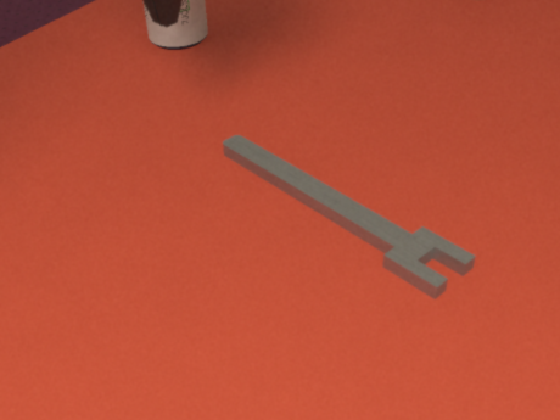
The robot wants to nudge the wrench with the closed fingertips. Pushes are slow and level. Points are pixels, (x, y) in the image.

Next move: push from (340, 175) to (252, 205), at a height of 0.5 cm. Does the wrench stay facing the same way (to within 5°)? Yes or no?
No
